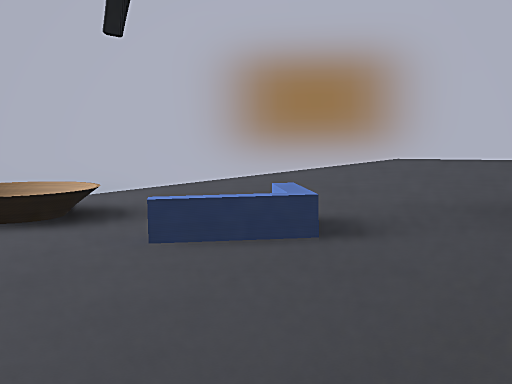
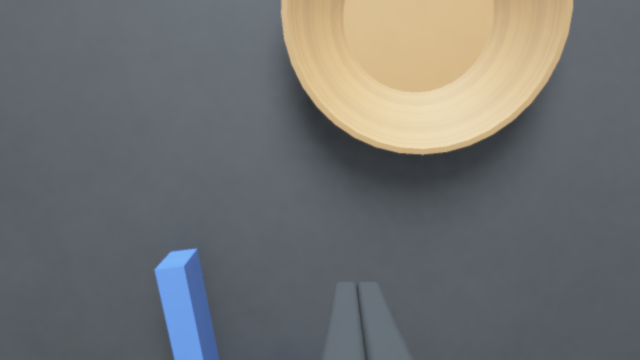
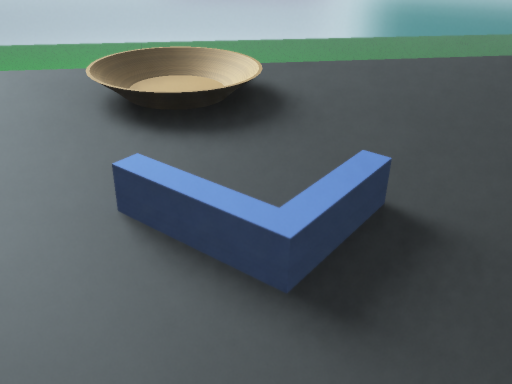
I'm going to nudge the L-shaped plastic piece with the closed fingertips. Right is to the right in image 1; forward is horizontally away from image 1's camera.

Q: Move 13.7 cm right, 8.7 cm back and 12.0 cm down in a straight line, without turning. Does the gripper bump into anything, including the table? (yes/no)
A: yes
